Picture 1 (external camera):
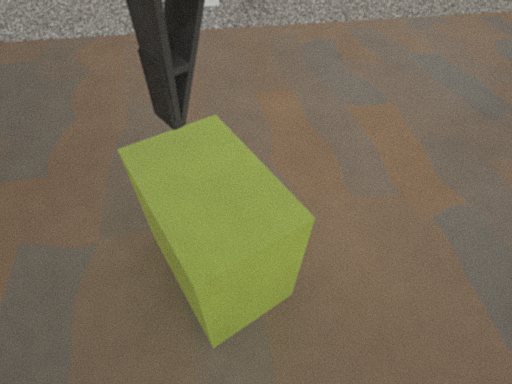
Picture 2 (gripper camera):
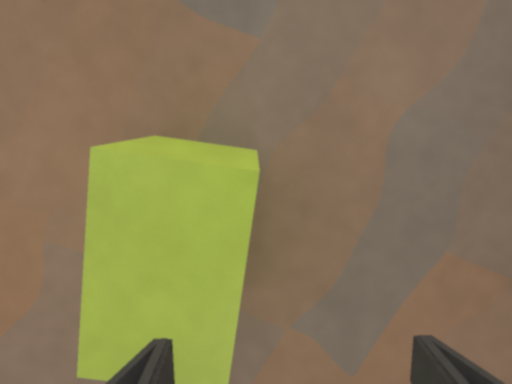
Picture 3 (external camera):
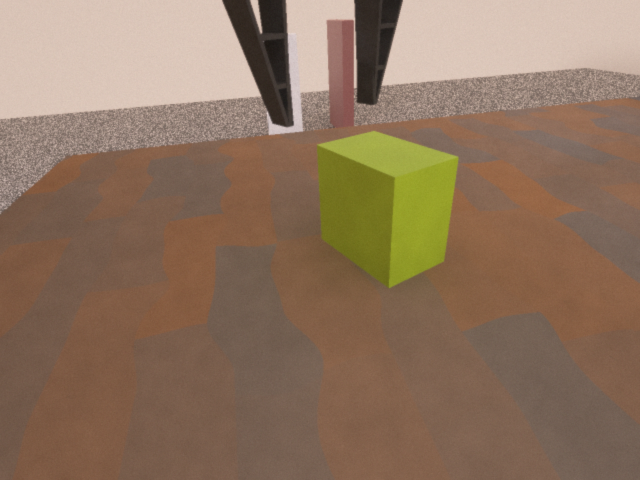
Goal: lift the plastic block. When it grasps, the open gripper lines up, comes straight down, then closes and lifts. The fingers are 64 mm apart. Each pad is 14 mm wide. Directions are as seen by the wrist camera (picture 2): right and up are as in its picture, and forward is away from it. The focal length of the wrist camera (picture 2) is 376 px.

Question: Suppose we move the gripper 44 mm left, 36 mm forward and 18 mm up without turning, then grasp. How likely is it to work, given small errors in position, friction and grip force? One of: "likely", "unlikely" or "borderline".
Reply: borderline

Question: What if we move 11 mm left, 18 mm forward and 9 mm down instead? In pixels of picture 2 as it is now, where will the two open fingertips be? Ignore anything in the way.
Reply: (151, 363) and (352, 361)

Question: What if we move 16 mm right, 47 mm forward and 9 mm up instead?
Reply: (239, 283) and (401, 281)

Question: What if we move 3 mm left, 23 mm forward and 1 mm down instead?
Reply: (178, 332) and (372, 329)

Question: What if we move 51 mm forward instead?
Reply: (201, 304) and (359, 302)

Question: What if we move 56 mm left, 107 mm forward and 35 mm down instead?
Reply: (115, 337) and (230, 335)
